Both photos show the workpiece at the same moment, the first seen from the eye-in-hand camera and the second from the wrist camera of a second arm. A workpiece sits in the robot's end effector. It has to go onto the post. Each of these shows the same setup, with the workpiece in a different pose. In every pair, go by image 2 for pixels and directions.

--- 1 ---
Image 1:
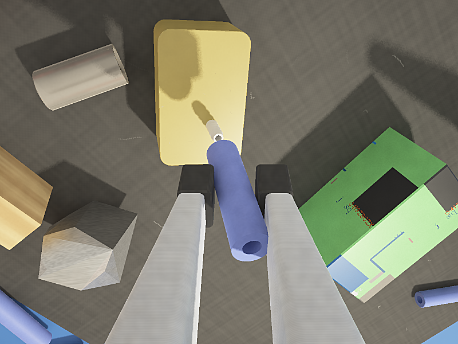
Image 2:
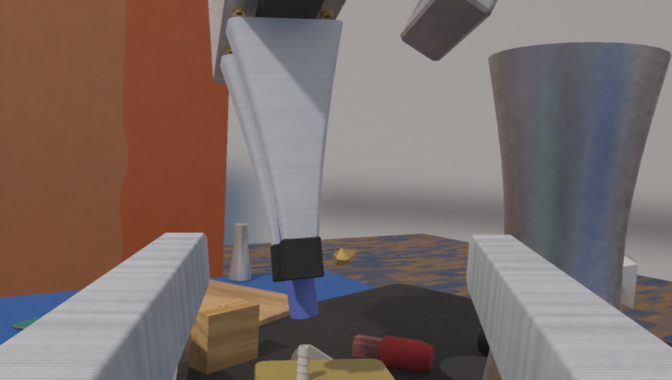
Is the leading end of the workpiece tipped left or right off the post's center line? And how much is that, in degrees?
right, 10°

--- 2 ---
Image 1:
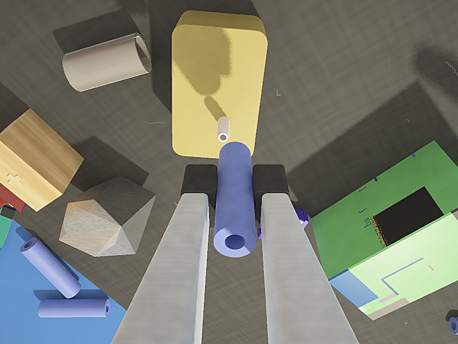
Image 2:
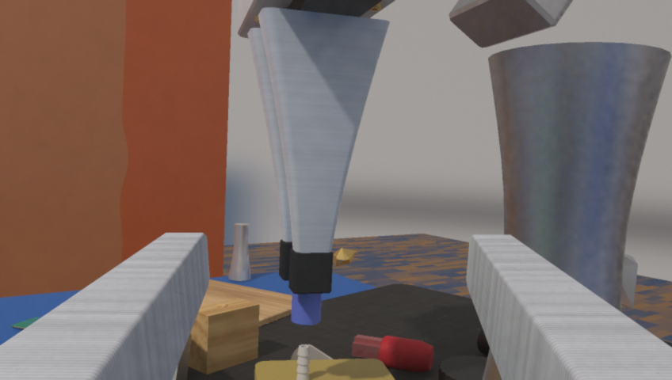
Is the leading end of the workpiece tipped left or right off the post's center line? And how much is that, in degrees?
0°

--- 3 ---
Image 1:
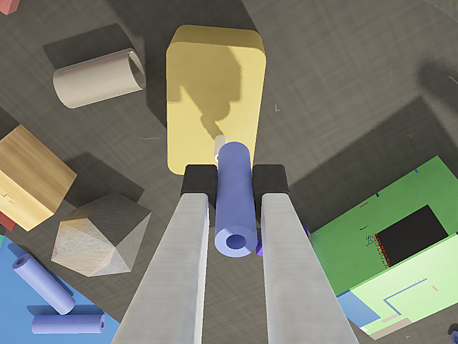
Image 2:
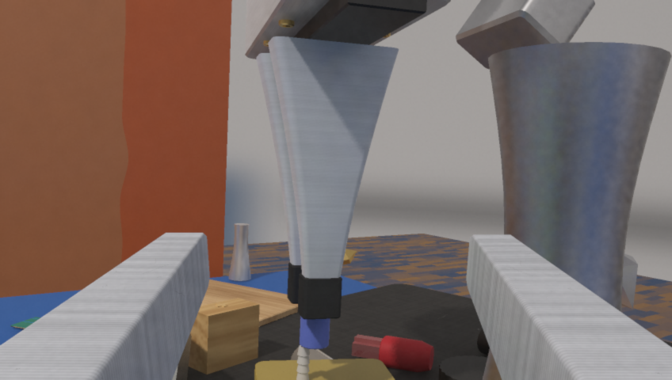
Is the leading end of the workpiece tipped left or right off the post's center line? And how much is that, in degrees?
0°

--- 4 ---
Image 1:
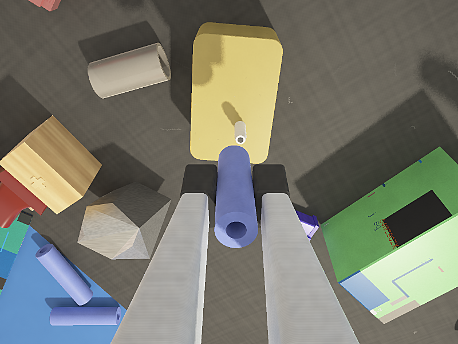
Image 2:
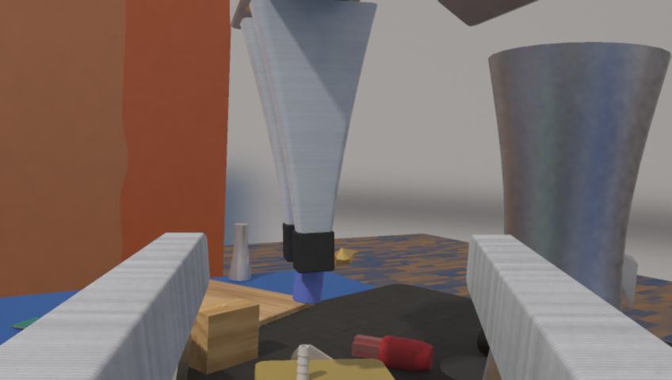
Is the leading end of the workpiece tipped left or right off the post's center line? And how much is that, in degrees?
left, 4°

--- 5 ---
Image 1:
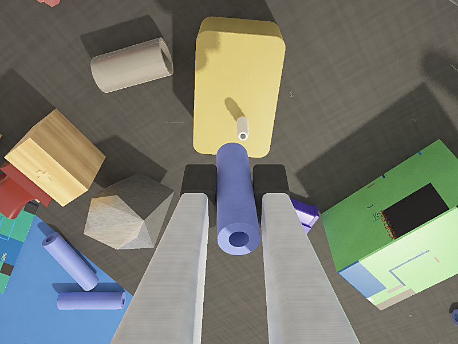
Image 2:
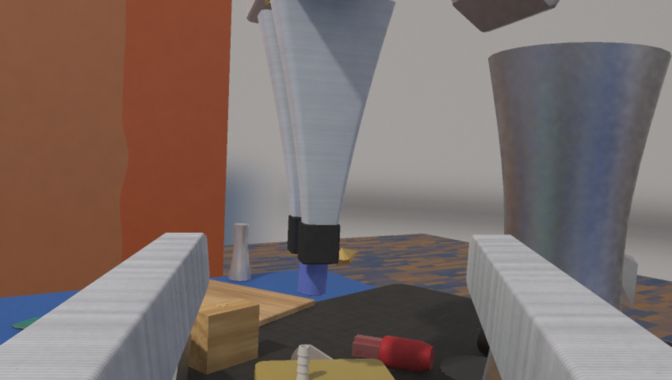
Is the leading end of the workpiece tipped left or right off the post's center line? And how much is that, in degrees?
left, 2°

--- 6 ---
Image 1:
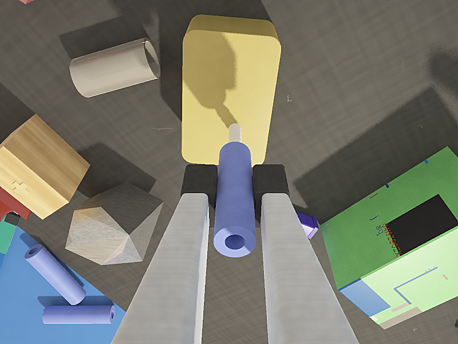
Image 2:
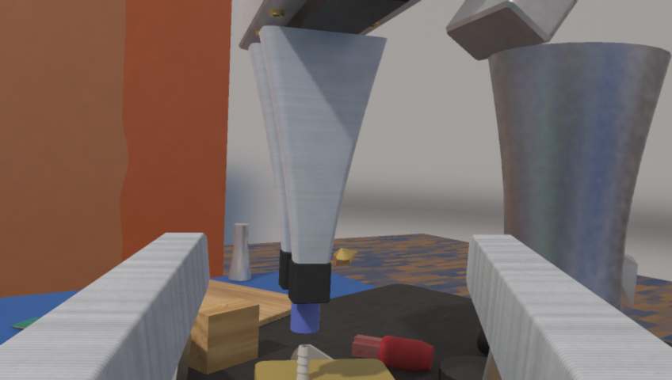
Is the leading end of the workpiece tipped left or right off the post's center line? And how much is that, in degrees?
0°
